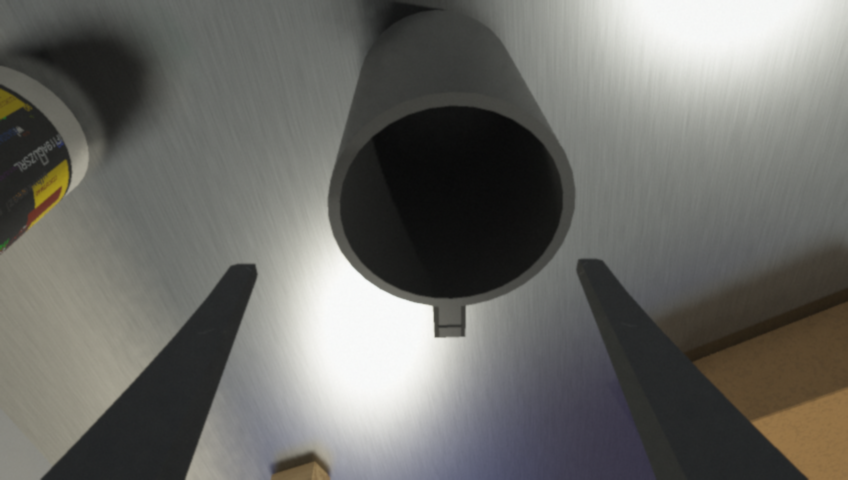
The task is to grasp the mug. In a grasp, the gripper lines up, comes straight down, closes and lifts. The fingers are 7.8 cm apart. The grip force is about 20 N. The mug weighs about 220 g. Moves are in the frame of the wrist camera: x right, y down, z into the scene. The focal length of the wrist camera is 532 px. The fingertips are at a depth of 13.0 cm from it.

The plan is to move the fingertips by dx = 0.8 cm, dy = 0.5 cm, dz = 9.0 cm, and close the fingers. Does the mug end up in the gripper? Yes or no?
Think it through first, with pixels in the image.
Open fingertips: (343, 268) and (532, 266)
Their height above the table: 6.2 cm
Way in: clear.
The fingers overlap it by 3.1 cm from their tips.
Width at the pads: 1.1 cm
Once gripped, the pads press on it head-on.
Weight: about 220 g
Center of mass: (442, 150), 4.5 cm horizontally from the middle of where it's gripped
The pads can hold that.
Answer: Yes
